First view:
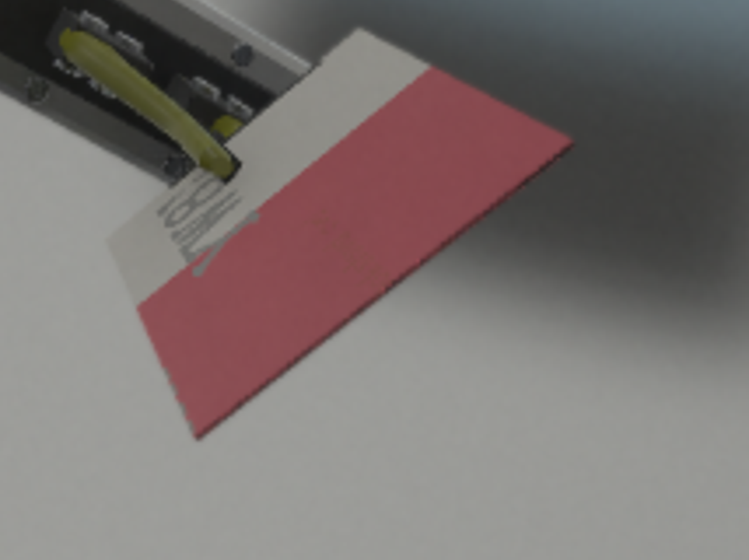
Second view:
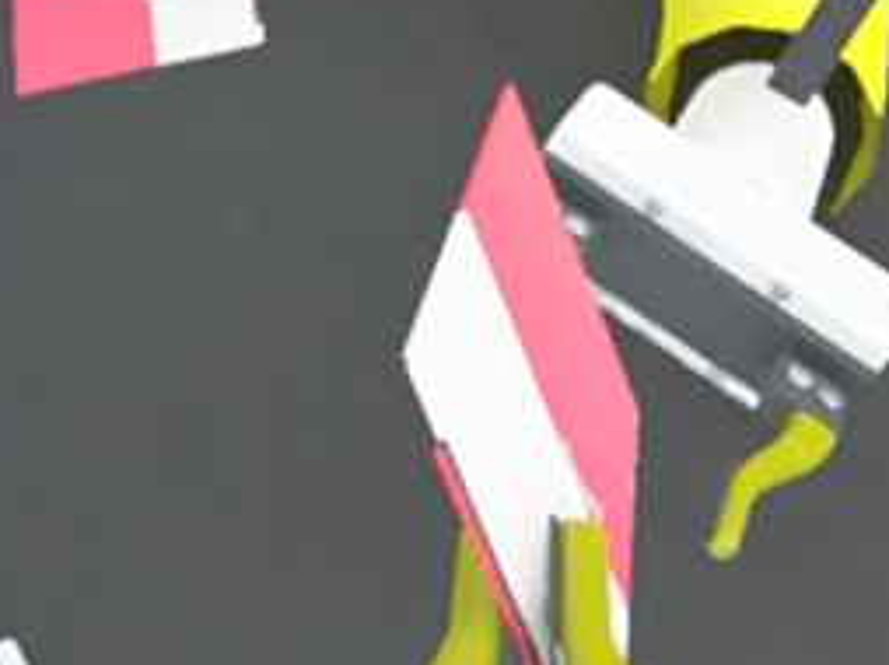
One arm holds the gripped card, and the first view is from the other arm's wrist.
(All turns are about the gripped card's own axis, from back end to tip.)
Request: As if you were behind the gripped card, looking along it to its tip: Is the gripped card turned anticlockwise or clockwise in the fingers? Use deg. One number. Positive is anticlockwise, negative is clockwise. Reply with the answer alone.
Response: 20
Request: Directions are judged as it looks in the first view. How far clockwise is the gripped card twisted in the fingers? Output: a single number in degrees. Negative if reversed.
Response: 20
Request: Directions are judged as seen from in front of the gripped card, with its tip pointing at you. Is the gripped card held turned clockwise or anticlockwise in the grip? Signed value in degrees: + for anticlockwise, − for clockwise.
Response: -20
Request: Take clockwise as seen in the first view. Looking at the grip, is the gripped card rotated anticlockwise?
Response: No
